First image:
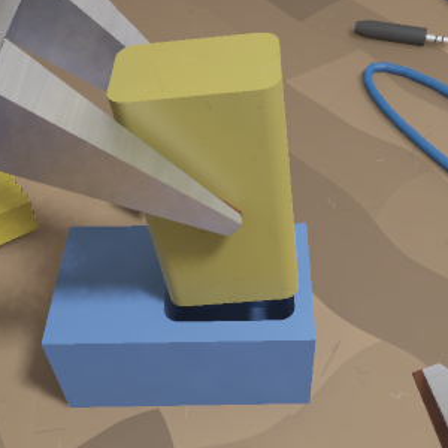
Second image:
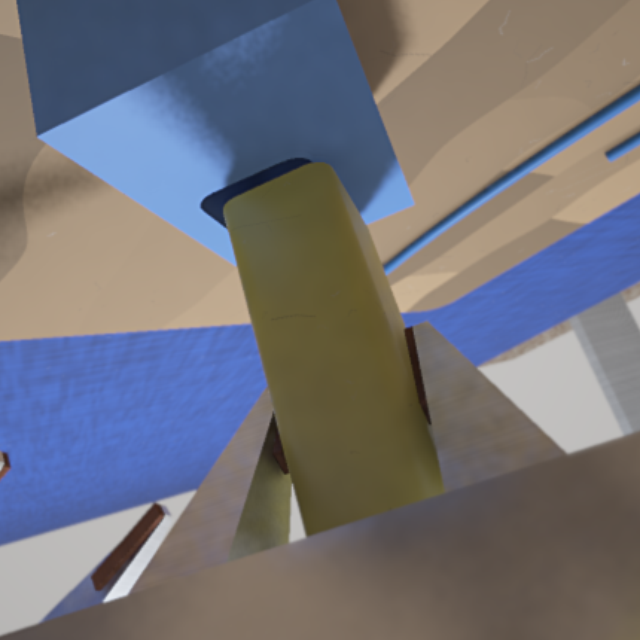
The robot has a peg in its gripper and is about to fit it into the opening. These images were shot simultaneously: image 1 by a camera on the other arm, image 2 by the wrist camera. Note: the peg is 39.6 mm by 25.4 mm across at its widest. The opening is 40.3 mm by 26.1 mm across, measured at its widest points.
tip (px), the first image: [234, 272]
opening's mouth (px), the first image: [229, 288]
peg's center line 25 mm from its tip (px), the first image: [222, 211]
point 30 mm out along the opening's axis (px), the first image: [224, 217]
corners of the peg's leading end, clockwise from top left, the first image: [175, 249], [295, 239], [299, 297], [169, 307]
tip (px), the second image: [302, 222]
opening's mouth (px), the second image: [281, 212]
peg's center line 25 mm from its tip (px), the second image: [333, 317]
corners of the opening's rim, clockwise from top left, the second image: [191, 202], [305, 151], [353, 220], [264, 257]
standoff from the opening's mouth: 3.6 mm
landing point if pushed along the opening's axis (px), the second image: [298, 208]
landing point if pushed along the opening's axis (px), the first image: [234, 280]
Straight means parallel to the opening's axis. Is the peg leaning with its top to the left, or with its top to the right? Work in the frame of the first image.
Top to the left
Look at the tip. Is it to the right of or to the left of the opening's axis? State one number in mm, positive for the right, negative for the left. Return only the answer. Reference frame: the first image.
1.8
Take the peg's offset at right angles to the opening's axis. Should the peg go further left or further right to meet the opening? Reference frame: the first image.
left
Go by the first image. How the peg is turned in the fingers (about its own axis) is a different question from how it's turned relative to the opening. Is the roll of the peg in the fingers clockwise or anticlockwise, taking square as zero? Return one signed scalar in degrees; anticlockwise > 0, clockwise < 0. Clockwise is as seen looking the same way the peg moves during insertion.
0
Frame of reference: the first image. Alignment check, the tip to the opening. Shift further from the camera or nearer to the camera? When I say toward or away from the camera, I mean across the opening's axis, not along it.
nearer
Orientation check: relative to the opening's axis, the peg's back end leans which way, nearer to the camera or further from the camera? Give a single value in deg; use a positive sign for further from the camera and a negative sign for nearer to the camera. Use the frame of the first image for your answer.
1
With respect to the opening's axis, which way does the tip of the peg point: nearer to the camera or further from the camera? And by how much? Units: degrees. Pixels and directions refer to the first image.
1° nearer
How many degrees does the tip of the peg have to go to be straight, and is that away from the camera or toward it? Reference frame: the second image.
5°, toward the camera
